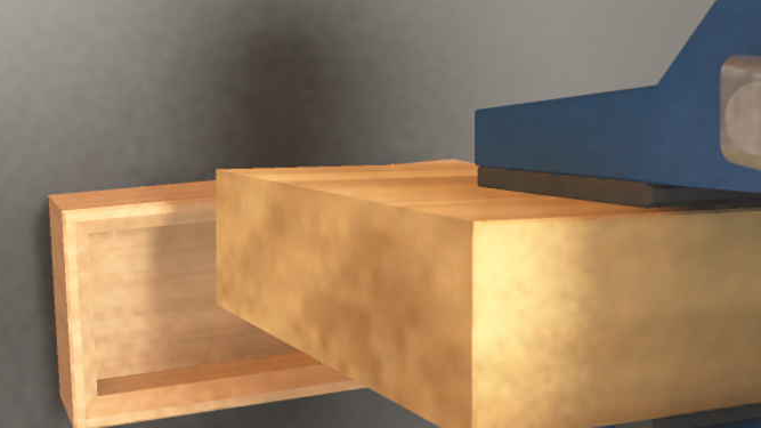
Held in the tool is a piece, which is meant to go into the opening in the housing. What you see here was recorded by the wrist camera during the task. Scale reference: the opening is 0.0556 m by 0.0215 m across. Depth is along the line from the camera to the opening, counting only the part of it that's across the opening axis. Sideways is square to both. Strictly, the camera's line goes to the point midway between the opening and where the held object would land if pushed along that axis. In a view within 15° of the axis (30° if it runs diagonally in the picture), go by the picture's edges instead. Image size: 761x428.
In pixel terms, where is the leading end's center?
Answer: (405, 227)

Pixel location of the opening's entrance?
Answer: (300, 294)

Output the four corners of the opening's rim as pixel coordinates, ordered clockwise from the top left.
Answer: (91, 236), (482, 196), (486, 346), (100, 402)

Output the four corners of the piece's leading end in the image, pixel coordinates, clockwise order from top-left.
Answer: (215, 169), (570, 160), (569, 276), (215, 303)

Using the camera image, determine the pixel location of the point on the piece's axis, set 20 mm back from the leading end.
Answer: (516, 253)

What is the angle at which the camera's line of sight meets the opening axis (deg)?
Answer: 26

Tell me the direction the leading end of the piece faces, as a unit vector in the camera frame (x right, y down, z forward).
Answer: [-0.34, -0.01, 0.94]

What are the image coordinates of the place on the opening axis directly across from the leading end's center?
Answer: (349, 327)

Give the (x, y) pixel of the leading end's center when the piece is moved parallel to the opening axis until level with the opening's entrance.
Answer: (350, 205)

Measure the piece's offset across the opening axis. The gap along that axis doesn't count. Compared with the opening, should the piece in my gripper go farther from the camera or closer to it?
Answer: It should go closer to the camera.

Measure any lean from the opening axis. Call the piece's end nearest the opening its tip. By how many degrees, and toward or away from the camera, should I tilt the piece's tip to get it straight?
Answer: 3 degrees, away from the camera.

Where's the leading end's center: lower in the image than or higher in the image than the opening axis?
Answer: Higher

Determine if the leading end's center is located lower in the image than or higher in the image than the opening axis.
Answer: Higher

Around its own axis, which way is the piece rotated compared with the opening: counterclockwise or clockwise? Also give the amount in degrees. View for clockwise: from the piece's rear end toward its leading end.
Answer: 4° clockwise

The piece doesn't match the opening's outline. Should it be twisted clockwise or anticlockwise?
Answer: anticlockwise

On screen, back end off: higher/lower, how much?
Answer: Higher, 5°

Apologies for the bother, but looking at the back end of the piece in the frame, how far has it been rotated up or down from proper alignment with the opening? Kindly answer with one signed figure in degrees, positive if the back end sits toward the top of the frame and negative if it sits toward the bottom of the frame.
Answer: +5°
